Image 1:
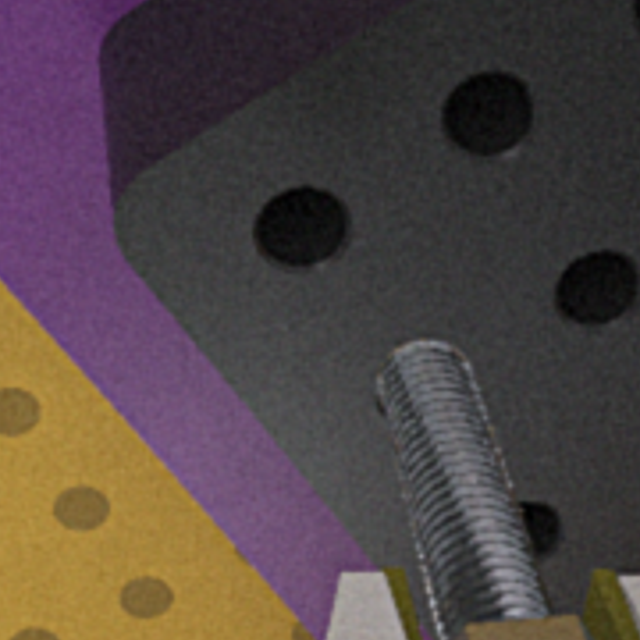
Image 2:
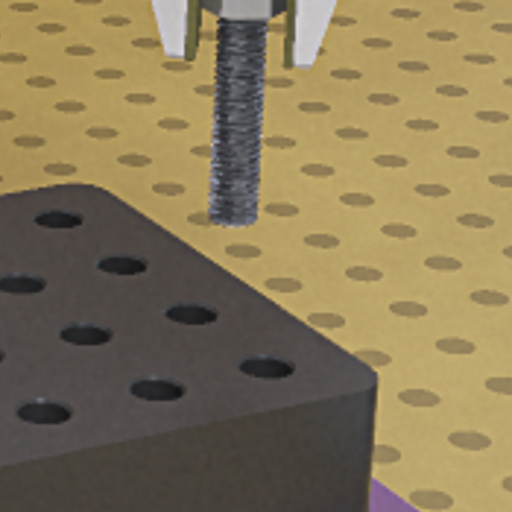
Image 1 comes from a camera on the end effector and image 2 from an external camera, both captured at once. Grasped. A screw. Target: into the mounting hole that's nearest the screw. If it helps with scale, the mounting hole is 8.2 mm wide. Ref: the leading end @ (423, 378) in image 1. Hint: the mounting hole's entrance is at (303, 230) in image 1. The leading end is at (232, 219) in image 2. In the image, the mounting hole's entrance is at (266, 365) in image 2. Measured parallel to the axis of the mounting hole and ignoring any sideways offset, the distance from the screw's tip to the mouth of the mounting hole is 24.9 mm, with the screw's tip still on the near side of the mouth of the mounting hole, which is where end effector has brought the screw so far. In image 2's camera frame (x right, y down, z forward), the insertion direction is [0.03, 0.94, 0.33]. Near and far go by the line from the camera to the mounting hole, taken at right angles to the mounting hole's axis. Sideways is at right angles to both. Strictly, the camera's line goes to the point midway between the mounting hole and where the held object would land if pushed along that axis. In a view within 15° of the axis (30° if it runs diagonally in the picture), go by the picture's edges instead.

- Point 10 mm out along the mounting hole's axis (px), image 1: (318, 285)
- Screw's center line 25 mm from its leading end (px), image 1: (485, 587)
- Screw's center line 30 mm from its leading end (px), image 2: (241, 37)
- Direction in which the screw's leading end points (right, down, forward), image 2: [0.02, 0.96, 0.29]
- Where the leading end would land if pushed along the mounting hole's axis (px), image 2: (224, 362)
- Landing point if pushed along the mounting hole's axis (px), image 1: (372, 231)

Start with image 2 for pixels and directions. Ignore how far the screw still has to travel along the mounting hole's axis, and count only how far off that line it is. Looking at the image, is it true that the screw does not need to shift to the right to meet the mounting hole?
No

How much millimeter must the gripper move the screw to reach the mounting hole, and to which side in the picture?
6.4 mm to the right

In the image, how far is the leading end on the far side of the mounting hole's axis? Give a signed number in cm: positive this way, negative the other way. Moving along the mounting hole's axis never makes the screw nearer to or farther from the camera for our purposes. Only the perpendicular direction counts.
0.02

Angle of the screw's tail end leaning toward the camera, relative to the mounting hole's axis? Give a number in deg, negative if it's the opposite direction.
-2
